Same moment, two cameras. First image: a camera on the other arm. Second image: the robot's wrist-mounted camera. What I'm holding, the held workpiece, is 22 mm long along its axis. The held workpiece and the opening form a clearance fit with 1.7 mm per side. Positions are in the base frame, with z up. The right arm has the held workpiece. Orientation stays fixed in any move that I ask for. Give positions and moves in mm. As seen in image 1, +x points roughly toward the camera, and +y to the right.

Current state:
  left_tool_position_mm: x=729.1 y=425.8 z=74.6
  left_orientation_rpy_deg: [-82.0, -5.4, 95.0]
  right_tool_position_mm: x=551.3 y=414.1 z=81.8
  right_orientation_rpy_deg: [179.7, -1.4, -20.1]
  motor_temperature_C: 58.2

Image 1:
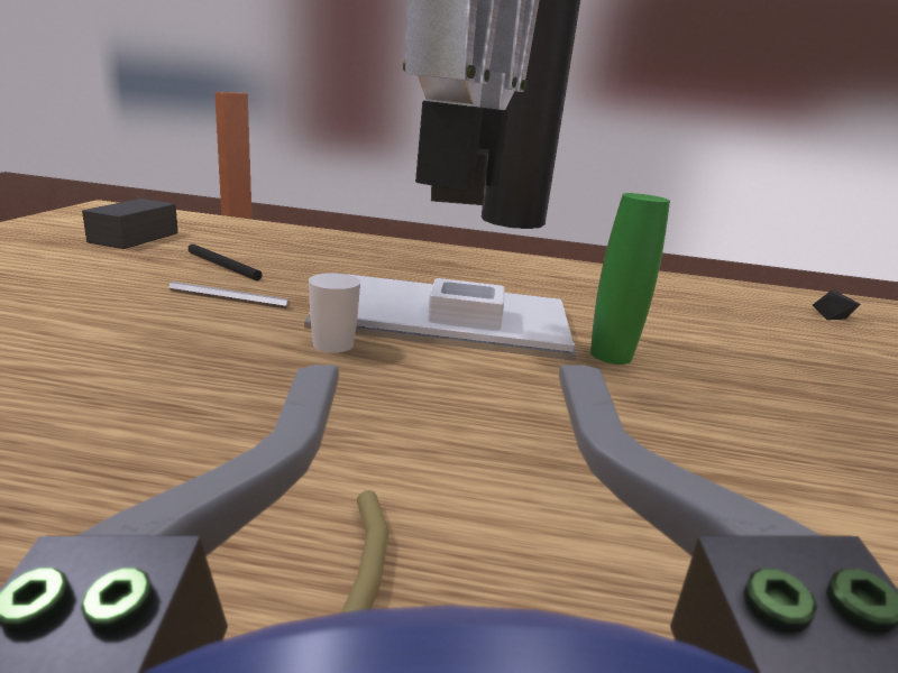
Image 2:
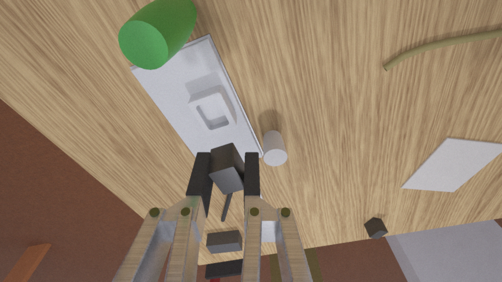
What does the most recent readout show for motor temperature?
58.2 C
